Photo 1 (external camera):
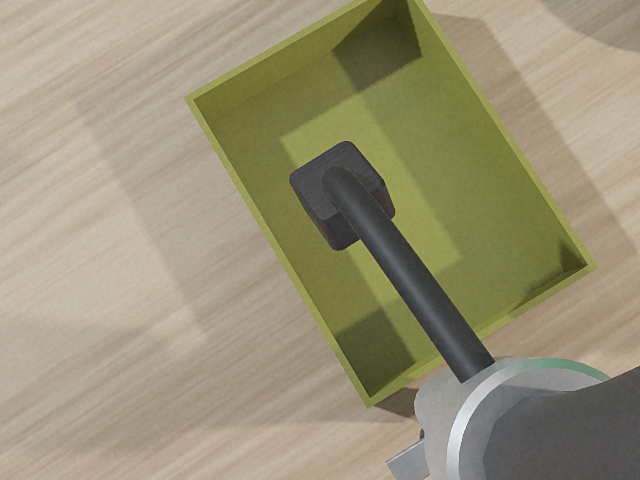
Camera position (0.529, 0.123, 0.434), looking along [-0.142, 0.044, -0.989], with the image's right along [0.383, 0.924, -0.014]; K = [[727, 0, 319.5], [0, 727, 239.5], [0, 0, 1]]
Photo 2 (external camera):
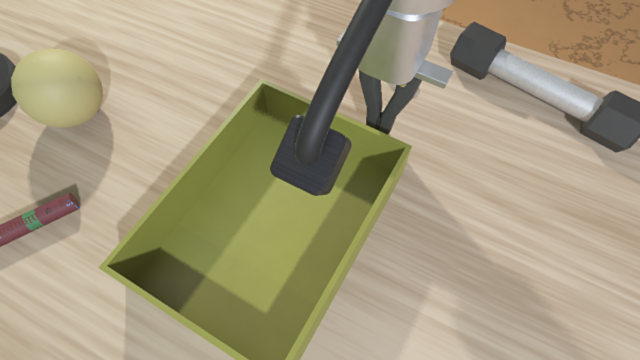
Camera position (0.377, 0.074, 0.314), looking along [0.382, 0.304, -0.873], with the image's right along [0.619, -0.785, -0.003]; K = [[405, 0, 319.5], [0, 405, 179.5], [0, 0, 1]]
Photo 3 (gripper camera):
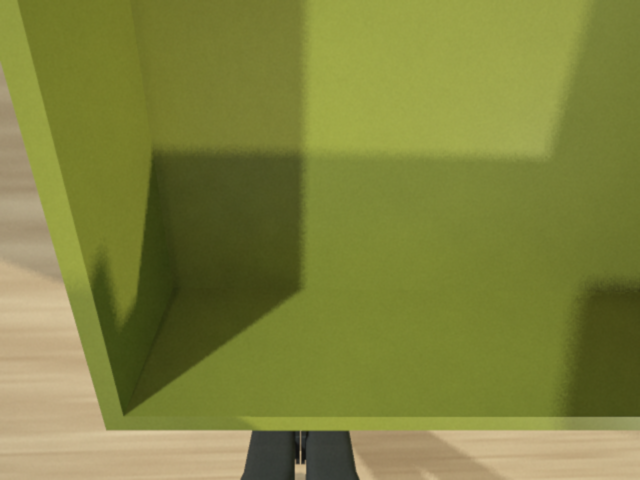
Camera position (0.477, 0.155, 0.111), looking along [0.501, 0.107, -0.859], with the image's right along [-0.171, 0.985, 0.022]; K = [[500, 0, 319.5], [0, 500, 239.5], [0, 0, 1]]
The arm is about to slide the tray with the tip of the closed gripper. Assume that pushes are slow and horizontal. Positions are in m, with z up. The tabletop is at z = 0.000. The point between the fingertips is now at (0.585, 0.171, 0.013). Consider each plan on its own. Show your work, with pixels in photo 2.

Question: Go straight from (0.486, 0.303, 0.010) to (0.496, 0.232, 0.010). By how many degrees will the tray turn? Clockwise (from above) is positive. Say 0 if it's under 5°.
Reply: Center of mass: (272, 218)
Path: (199, 126) to (264, 159)
Looking along the push, its line passes 0.046 m left of the center of mass.
Pushing on the left turns it clockwise.
Answer: 16

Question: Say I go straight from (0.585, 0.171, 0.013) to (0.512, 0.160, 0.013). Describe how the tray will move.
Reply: Center of mass: (272, 218)
Path: (378, 127) to (339, 189)
Looking along the push, its line passes 0.034 m left of the center of mass.
Pushing on the left turns it clockwise.
Answer: It slides, and turns clockwise by about 5° (seen from above).
